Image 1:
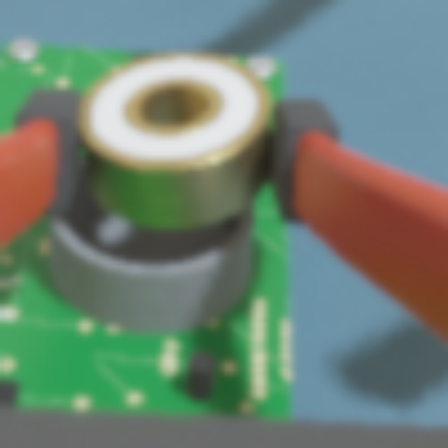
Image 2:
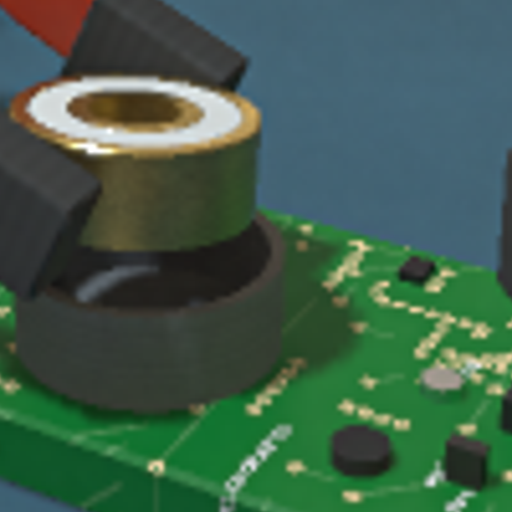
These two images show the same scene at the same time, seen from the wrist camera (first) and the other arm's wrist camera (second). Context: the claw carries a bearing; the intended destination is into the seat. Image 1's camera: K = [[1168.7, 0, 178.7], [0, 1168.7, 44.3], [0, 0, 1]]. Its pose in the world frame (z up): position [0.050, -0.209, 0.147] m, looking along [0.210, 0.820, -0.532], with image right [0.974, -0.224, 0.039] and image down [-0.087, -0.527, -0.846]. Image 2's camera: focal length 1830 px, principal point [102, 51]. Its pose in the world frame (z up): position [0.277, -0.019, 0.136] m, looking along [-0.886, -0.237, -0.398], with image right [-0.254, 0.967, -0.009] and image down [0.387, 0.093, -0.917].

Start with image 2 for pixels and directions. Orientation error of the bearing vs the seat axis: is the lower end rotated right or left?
Left

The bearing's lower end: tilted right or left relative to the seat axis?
Left

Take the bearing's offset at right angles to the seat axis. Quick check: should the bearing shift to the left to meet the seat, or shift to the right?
It should shift to the right.

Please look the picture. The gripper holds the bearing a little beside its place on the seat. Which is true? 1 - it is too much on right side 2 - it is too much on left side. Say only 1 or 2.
2

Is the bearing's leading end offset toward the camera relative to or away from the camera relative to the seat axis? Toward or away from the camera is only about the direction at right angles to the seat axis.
Toward

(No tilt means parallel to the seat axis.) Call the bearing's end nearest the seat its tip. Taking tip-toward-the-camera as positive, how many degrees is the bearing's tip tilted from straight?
7 degrees

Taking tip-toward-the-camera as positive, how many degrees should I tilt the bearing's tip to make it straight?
-7 degrees

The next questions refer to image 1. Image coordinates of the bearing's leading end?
[180, 165]

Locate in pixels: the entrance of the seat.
[152, 202]

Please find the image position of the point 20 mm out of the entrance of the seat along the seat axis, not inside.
[156, 102]

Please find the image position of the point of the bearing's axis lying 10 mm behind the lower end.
[174, 115]

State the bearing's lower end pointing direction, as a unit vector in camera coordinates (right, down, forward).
[0.09, 0.84, 0.54]

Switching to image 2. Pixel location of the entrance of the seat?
[148, 246]

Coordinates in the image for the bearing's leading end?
[130, 202]

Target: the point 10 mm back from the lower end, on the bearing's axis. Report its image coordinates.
[134, 123]

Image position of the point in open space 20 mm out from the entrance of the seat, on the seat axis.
[148, 99]

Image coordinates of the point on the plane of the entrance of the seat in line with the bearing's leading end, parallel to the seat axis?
[130, 260]

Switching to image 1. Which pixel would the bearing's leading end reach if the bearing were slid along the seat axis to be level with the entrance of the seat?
[178, 204]
